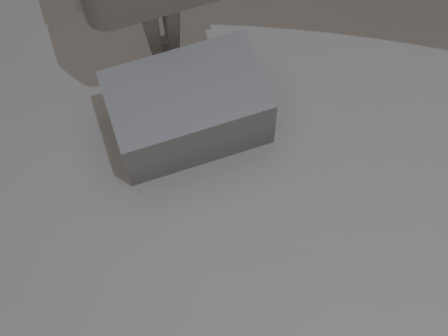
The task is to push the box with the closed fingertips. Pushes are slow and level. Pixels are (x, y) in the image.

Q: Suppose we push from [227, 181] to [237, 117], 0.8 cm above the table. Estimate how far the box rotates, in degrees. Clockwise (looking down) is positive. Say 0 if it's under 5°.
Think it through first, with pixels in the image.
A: In the image, it goes mostly up.
The center of mass is at [187, 108]. Projected to the push's height, it's at [189, 120].
The push's line passes right of the center of mass.
Pushing up, right of the center of mass, turns it counterclockwise.
Answer: -27
